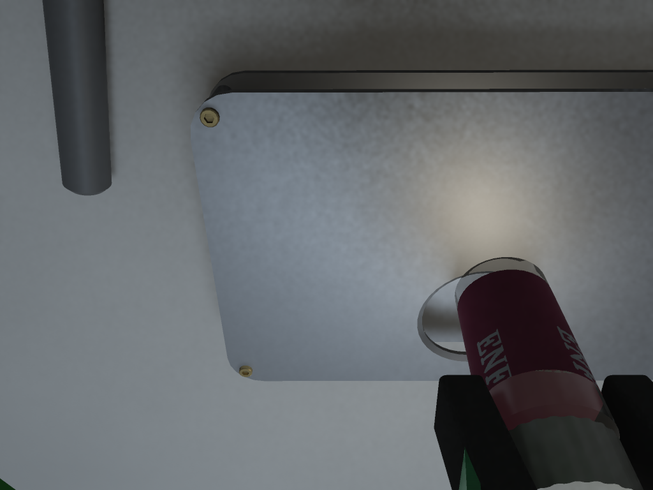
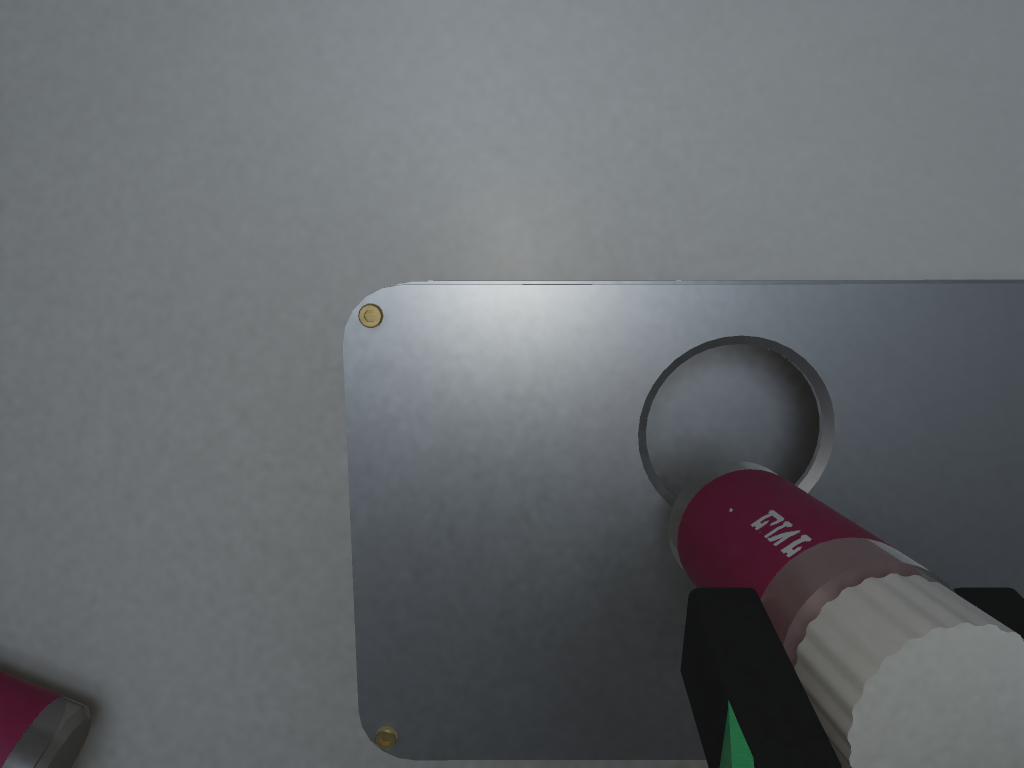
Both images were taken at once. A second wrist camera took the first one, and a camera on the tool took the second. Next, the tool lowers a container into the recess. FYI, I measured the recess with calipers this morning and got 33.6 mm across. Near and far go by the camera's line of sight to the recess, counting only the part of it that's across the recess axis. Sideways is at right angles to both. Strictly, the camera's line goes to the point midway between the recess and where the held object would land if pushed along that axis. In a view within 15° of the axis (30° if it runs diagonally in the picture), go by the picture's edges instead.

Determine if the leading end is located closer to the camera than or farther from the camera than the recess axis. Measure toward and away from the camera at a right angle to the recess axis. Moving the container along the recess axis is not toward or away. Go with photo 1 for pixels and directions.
Closer

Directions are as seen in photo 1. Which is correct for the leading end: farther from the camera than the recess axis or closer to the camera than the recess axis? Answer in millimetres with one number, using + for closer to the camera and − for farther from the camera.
13.2

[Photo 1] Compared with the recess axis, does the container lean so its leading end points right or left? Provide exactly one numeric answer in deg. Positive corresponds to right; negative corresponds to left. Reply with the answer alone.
4.9

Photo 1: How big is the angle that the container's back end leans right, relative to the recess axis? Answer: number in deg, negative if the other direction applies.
-4.9

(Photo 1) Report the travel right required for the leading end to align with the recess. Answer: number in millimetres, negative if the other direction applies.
-9.0

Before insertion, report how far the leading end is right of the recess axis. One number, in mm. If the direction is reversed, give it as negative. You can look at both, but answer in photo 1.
9.0
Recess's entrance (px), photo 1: (477, 319)
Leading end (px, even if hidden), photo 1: (498, 288)
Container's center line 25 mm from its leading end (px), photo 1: (521, 355)
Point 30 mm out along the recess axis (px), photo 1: (509, 400)
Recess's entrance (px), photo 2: (736, 433)
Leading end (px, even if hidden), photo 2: (729, 522)
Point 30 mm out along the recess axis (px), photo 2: (797, 482)
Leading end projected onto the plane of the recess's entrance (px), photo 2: (722, 513)
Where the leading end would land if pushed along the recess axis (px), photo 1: (493, 278)

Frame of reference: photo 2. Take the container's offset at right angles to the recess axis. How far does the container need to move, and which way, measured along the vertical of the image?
15.9 mm toward the top

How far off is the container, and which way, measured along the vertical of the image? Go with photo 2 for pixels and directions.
15.9 mm toward the bottom
